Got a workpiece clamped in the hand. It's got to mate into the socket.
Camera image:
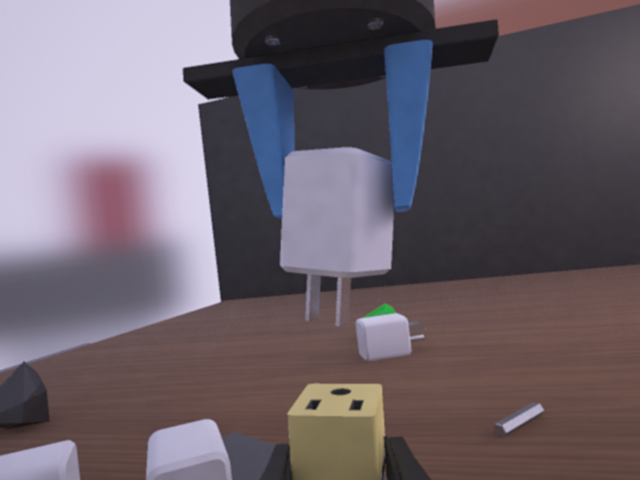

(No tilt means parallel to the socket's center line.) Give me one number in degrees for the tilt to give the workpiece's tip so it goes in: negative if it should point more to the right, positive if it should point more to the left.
-6°

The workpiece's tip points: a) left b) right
a

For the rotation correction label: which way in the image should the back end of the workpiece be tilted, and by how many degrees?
Left, 6°

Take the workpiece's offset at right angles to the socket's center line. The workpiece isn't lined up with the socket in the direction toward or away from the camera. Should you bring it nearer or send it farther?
Nearer

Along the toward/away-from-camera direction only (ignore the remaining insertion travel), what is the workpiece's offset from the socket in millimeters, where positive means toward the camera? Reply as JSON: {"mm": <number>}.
{"mm": -28.4}

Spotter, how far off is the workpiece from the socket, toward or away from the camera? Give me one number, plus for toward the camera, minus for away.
-28.4 mm
